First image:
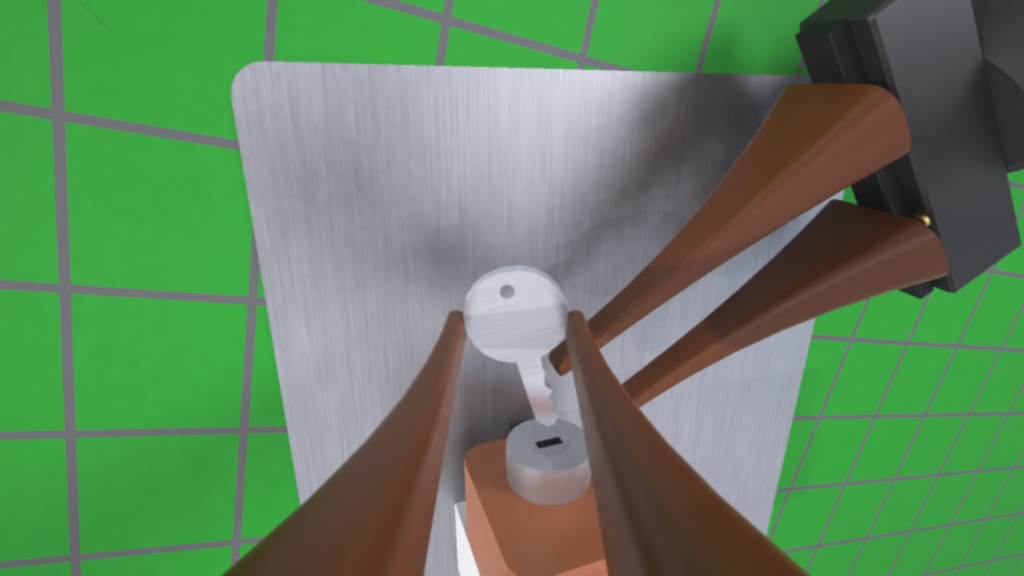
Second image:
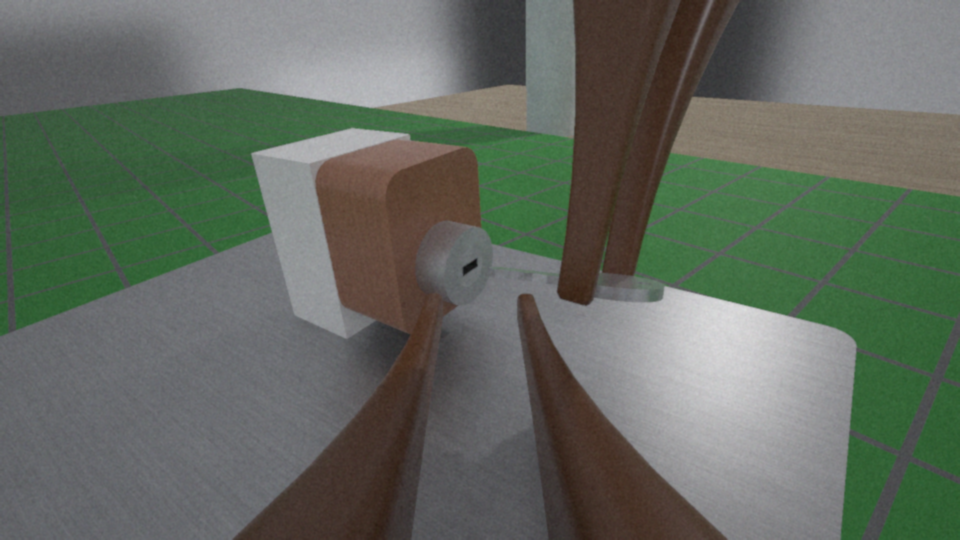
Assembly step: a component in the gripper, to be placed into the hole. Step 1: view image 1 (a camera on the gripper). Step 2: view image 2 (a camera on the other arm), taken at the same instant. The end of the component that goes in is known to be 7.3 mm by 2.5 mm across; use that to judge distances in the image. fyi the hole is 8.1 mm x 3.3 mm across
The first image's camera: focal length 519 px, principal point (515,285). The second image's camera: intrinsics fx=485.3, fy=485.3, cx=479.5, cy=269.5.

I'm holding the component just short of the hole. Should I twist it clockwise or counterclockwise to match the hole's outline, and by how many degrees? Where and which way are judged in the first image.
Counterclockwise, 20.0 degrees.
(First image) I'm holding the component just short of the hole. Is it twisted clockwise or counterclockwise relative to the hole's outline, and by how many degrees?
Clockwise, 20.0 degrees.
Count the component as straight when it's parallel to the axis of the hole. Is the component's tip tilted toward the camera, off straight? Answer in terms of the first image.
No.
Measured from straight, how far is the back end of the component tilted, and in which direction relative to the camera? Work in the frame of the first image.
6.5°, toward the camera
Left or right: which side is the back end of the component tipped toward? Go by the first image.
Left
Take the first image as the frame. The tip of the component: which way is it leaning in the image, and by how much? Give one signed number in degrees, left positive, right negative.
-15.3°
